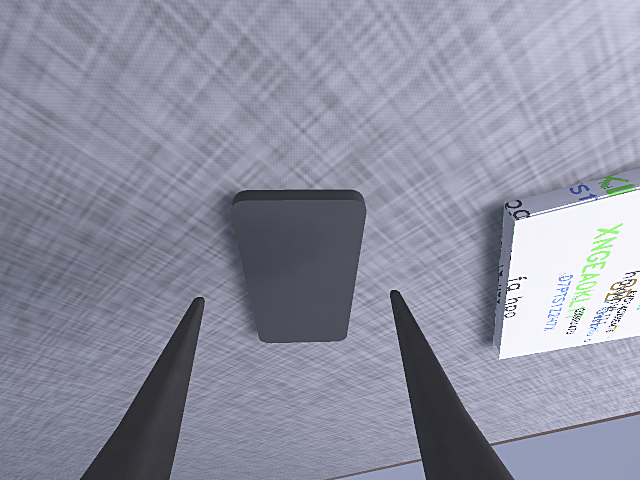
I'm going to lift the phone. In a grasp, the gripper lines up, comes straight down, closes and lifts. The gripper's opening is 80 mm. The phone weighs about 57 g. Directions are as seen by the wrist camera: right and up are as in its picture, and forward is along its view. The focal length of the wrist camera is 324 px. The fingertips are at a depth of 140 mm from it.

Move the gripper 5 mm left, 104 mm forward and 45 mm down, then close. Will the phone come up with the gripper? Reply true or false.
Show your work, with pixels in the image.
Open fingertips: (247, 333) and (354, 329)
Their height above the table: 3 mm
Way in: clear.
The fingers overlap it by 5 mm from their tips.
Width at the pads: 64 mm
Once gripped, the pads press on it head-on.
Weight: about 57 g
Center of mass: (301, 283), 60 mm horizontally from the middle of where it's gripped
The pads can hold that.
Answer: true

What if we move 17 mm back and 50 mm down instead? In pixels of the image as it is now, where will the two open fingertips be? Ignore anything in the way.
(188, 439) and (399, 430)

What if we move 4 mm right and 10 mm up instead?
(213, 275) and (399, 269)
